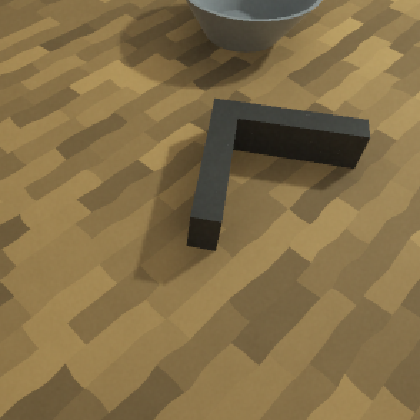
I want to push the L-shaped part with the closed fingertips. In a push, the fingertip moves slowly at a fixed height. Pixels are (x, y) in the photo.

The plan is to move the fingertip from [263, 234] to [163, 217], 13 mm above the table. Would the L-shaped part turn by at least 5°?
Yes
